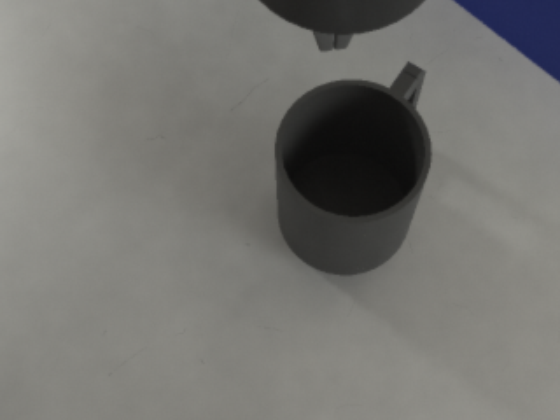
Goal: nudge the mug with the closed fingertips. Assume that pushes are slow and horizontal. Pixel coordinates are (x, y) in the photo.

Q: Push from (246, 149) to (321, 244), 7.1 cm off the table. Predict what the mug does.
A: It slides, and turns counterclockwise by about 40° (seen from above).

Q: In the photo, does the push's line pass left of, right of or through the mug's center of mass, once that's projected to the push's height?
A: Left of it

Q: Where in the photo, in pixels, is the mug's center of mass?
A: (352, 179)

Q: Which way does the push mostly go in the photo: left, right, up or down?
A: down
